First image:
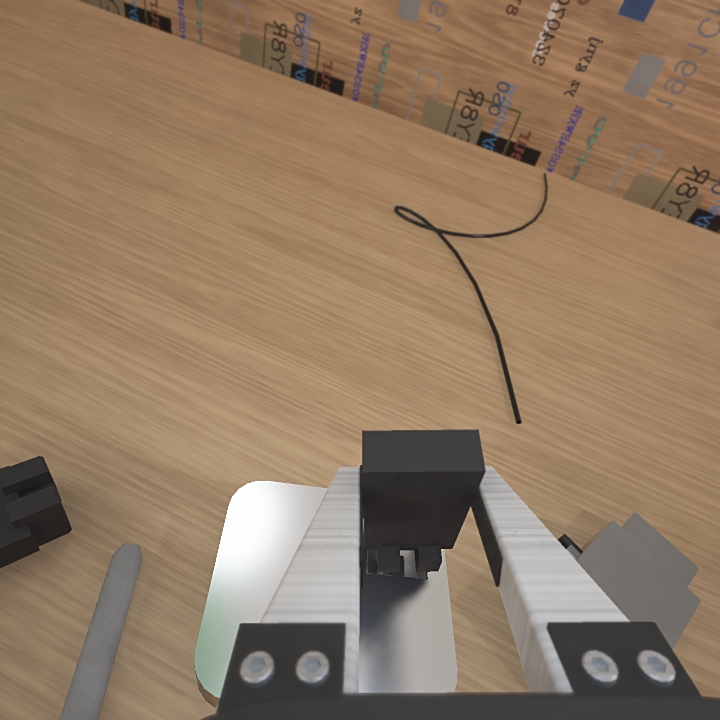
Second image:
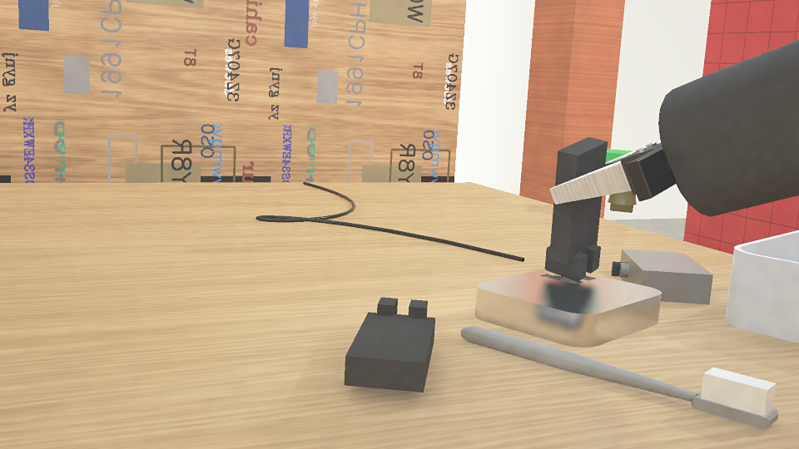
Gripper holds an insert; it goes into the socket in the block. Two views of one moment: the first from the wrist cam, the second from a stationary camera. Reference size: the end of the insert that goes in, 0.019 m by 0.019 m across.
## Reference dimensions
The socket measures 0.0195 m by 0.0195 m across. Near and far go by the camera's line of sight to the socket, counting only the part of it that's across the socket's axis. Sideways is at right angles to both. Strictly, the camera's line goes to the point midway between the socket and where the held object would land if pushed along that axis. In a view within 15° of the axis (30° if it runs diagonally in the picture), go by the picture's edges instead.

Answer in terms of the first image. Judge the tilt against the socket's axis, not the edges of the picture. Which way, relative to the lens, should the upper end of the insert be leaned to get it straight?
Away from the lens
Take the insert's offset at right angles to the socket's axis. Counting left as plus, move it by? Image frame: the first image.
1.9 mm
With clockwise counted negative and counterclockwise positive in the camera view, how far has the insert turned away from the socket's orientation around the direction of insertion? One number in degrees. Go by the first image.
+2°
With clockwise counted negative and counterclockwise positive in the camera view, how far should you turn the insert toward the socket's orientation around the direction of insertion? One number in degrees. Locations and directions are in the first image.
-2°
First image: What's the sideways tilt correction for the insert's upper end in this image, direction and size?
Right, 7°
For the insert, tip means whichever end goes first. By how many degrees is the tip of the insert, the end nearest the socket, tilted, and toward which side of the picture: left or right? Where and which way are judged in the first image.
7° to the right
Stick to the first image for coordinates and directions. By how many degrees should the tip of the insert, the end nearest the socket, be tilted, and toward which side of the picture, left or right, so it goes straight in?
7° to the left
